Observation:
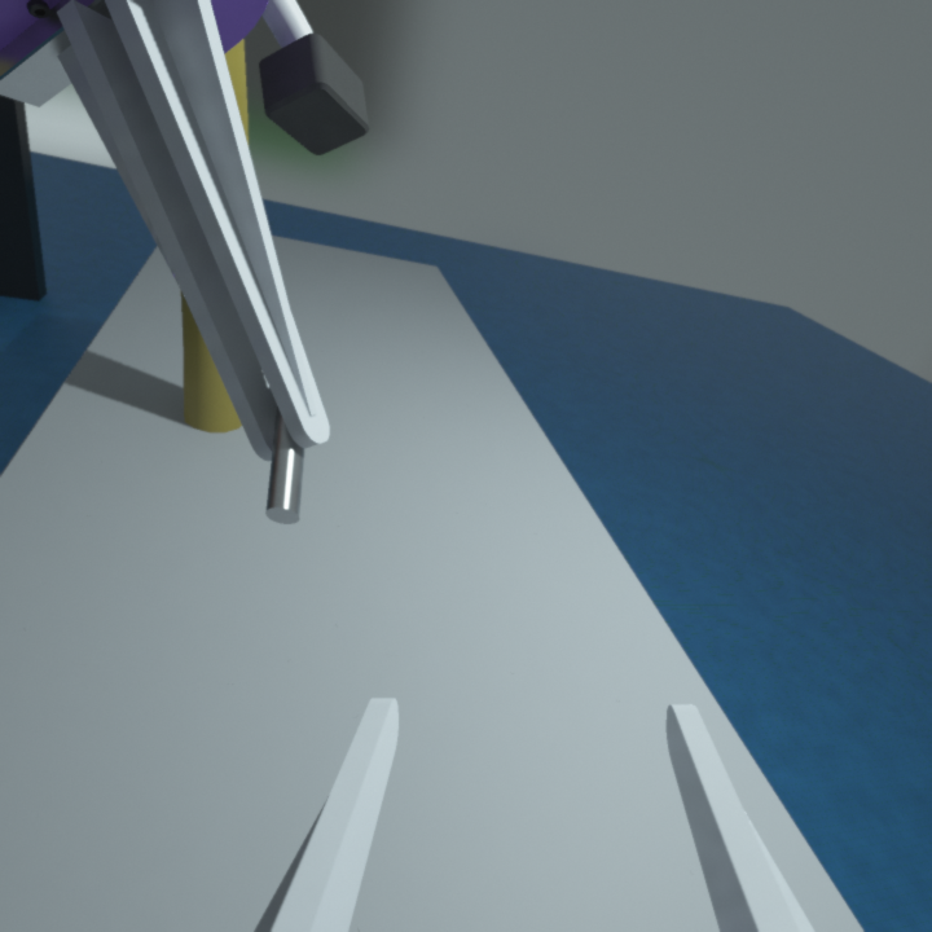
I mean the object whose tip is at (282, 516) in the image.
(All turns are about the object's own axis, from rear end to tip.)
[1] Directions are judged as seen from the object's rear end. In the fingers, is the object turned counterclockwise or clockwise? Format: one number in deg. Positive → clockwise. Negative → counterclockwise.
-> -18
